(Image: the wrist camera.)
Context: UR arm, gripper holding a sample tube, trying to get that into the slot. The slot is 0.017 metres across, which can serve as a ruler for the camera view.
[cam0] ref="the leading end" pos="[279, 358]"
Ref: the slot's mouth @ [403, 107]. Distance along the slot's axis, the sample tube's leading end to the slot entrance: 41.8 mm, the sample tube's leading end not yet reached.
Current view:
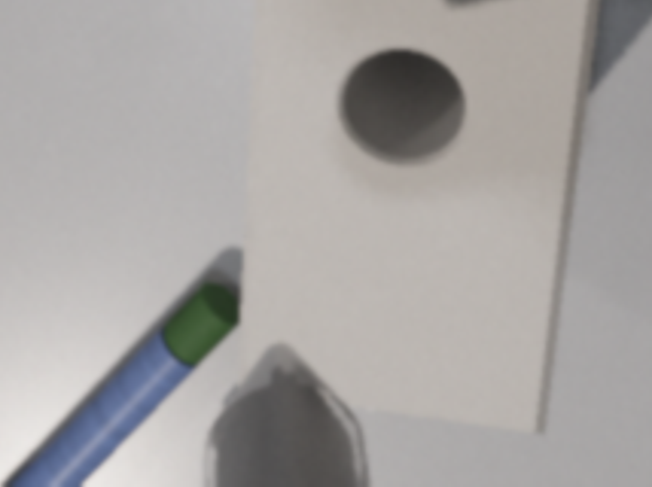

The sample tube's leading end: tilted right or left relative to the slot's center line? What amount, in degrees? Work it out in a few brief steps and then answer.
Leading end at [279, 358]
10 mm back along its center line: [282, 420]
If it were straight, that would be at [262, 424]
The difference has a component of 19.2 px right
At about 9.6 px/mm, that's 19.2 / 9.6 = 2.0 mm
Its back end leans asin(2.0 / 10) = 12° that way, so its leading end points left
=> left, 12°
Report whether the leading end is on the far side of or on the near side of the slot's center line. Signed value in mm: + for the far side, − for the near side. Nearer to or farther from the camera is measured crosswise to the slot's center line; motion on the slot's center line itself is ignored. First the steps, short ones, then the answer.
Leading end at [279, 358], slot at [403, 107]
Gap along the axis ≈ 41.8 mm
Pushed straight in, it lands at [333, 150]
Its miss has a component of 59.2 px to the far side
Scale that way ≈ 6.34 px/mm
Offset = 59.2 / 6.34 = 9.3 mm
=> 9.3
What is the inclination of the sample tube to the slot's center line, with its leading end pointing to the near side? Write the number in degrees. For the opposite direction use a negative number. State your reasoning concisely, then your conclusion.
Leading end at [279, 358]
10 mm back along its center line: [282, 420]
If it were straight, that would be at [262, 424]
The difference has a component of 7.2 px to the near side
At about 7.7 px/mm, that's 7.2 / 7.7 = 0.9 mm
Its back end leans asin(0.9 / 10) = 5° that way, so its leading end points to the far side
=> -5
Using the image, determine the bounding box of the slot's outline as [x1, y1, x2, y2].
[342, 51, 465, 161]
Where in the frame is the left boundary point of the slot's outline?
[343, 92]
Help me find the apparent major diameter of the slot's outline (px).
125 px
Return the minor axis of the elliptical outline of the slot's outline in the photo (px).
108 px
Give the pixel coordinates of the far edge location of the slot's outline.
[391, 159]
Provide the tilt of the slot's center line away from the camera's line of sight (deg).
31°
